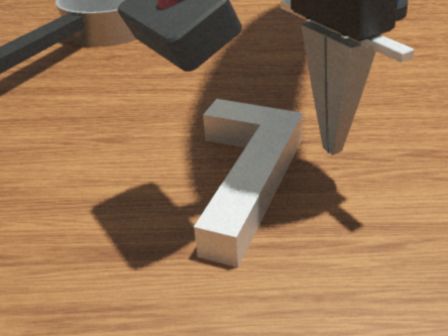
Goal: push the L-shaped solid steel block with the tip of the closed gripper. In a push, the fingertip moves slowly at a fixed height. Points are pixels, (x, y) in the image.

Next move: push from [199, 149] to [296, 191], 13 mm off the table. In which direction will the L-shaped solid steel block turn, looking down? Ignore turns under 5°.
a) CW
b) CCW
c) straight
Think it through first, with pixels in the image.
In the image, it goes mostly right.
The center of mass is at [252, 160].
The push's line passes below the center of mass.
Pushing right, below the center of mass, turns it counterclockwise.
Answer: b
